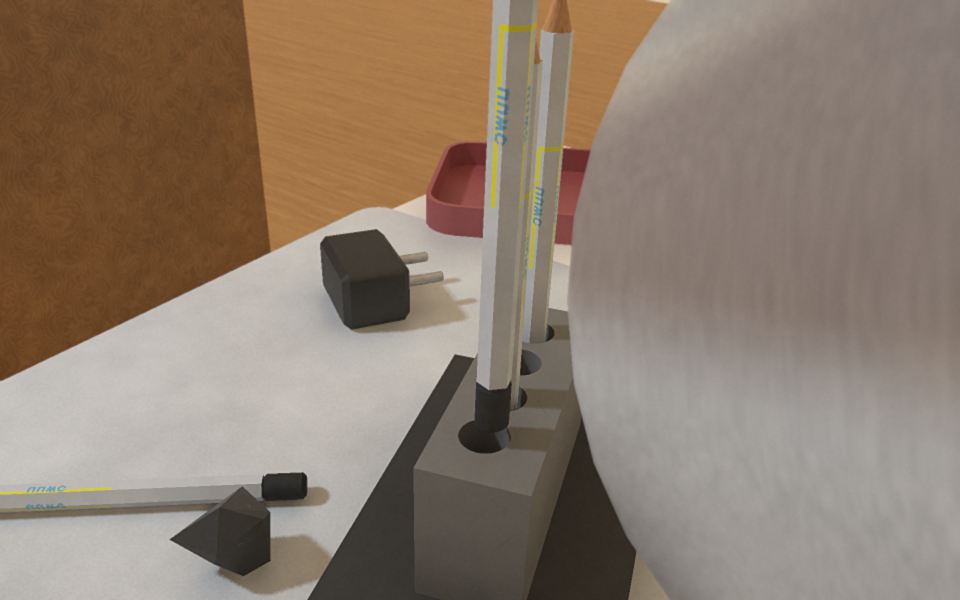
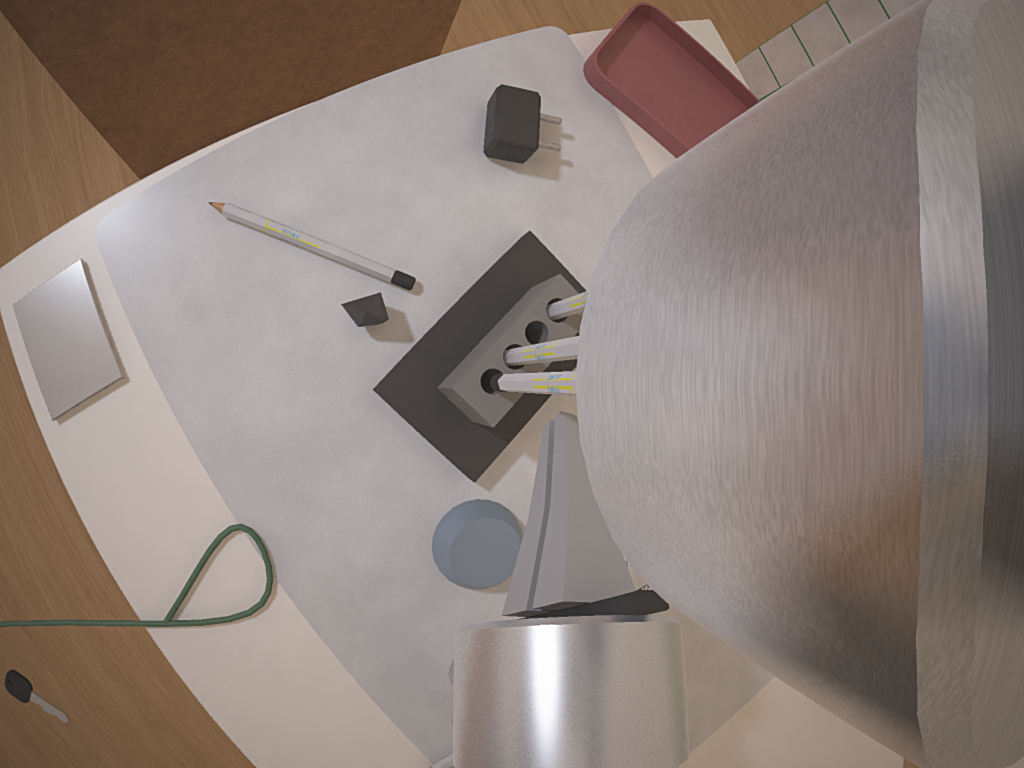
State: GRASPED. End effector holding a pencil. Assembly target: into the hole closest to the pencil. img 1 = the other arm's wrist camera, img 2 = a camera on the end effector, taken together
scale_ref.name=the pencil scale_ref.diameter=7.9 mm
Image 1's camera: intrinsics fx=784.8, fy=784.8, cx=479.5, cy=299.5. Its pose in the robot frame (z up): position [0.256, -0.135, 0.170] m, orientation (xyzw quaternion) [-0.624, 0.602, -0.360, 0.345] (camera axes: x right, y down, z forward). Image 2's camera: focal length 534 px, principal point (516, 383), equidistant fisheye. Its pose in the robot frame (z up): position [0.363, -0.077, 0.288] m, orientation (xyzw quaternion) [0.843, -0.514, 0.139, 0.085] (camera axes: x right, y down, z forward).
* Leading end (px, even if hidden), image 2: (497, 382)
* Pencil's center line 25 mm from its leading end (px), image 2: (515, 383)
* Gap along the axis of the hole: 3 mm
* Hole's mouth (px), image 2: (492, 381)
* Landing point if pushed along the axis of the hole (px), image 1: (490, 436)
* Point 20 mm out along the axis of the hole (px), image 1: (487, 364)
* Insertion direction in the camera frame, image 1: [-0.03, 0.86, 0.50]
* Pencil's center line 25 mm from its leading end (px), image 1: (496, 331)
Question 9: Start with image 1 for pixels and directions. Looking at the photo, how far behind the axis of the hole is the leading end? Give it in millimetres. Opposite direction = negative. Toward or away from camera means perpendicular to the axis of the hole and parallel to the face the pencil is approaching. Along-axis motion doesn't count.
0
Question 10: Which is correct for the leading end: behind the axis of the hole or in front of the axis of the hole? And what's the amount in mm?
0 mm
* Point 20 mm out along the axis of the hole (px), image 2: (506, 381)
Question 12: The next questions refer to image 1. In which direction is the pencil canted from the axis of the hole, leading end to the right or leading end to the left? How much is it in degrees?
0 degrees
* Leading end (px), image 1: (491, 424)
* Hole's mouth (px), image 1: (484, 435)
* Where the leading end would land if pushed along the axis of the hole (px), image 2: (495, 382)
